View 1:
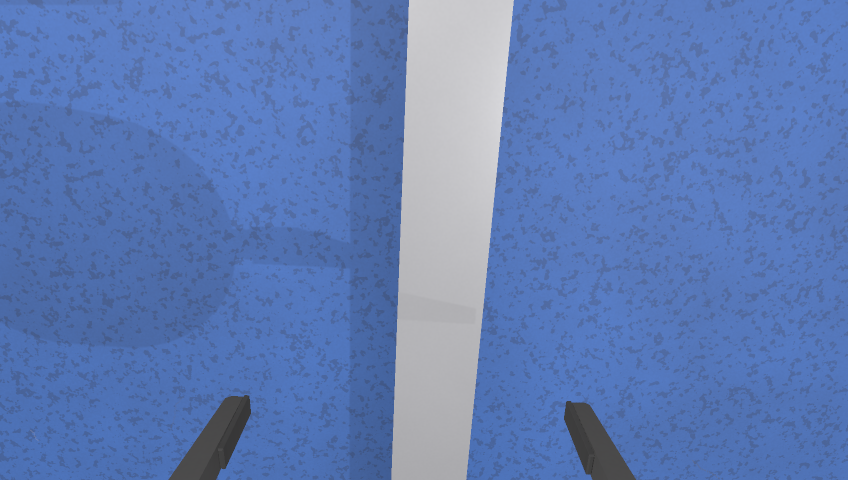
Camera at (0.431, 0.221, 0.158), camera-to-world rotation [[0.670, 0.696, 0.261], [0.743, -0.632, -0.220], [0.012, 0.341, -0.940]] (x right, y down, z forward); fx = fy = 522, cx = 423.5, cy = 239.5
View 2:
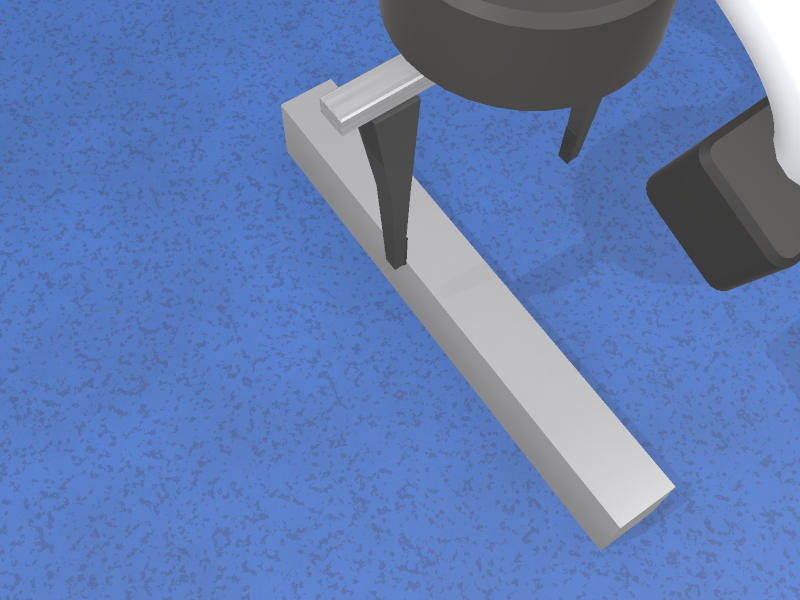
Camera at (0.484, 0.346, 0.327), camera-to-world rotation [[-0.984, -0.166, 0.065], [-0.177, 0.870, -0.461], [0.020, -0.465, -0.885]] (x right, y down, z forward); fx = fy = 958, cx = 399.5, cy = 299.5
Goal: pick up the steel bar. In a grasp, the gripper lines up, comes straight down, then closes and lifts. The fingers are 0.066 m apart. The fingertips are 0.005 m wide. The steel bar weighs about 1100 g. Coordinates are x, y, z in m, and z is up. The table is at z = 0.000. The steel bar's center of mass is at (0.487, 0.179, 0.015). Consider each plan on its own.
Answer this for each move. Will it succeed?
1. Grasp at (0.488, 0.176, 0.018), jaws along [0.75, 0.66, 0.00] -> Yes
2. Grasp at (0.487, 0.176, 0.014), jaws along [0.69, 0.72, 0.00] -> Yes
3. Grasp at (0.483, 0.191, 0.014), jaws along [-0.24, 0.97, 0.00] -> No
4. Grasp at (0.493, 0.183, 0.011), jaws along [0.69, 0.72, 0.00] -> Yes
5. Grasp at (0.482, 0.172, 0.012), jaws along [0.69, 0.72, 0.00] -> Yes
